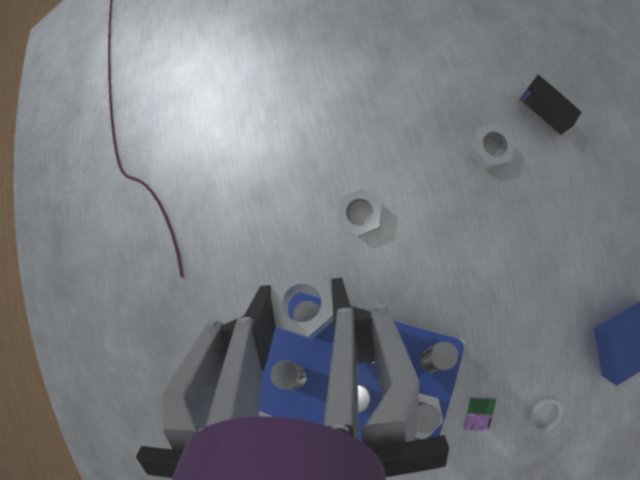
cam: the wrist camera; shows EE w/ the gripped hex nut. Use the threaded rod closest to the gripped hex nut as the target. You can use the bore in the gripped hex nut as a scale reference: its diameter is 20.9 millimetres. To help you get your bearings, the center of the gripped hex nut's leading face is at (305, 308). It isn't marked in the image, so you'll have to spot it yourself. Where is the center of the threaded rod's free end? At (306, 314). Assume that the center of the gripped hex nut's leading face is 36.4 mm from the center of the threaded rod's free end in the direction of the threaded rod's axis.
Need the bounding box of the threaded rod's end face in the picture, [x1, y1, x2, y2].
[293, 301, 320, 327]

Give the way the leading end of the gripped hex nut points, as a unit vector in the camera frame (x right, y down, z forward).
[0.07, 0.36, 0.93]

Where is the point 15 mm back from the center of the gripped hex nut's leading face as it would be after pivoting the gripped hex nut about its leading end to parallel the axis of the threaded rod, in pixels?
(302, 302)

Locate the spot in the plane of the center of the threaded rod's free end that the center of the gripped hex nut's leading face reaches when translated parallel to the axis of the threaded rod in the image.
(312, 320)

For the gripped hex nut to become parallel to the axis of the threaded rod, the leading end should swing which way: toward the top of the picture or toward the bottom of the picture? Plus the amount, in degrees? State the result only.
down, 2.2 degrees

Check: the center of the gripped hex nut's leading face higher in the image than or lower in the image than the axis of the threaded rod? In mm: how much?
lower, 4.3 mm

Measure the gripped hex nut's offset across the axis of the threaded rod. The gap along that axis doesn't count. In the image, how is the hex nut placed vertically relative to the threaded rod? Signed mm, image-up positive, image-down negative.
-4.3 mm
